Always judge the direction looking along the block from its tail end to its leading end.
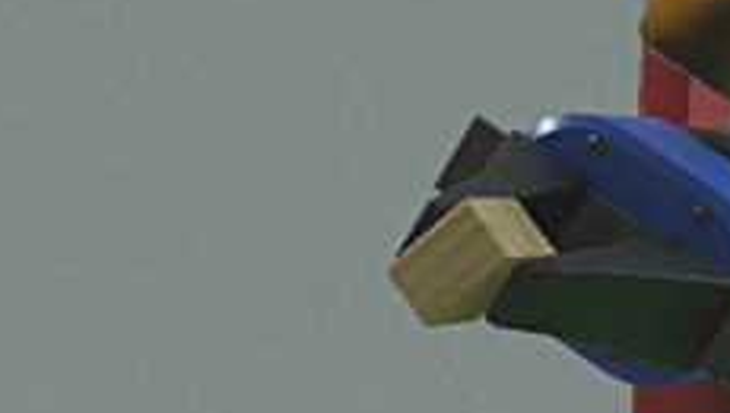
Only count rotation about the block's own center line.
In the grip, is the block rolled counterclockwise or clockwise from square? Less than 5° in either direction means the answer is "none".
counterclockwise
